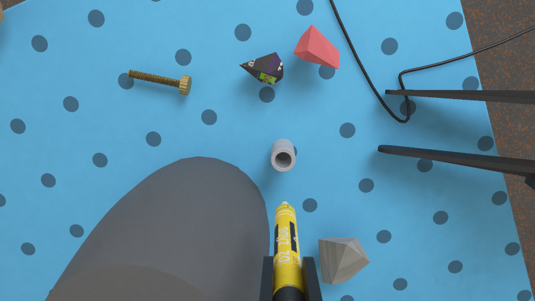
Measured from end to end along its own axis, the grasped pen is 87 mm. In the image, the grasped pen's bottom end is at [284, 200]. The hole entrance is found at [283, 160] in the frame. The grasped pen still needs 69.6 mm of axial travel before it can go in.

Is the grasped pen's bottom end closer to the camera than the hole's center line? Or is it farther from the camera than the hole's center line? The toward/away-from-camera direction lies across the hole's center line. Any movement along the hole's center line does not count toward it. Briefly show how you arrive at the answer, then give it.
Leading end at [284, 200], hole at [283, 160]
Gap along the axis ≈ 69.6 mm
Pushed straight in, it lands at [283, 164]
Its miss has a component of 3.7 px farther from the camera
Scale that way ≈ 1.37 px/mm
Offset = 3.7 / 1.37 = 2.7 mm
Answer: farther
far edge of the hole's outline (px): [283, 168]
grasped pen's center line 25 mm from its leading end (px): [285, 221]
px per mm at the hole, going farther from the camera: 1.4
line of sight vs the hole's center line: 15 degrees
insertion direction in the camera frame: [0.02, -0.24, 0.97]
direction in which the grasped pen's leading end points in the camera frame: [0.02, -0.24, 0.97]
